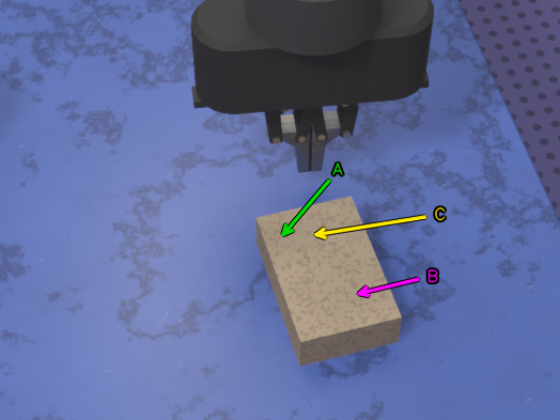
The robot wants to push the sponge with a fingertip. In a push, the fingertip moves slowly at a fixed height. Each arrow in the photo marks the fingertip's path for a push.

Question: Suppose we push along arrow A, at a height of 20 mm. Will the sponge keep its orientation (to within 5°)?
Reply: No
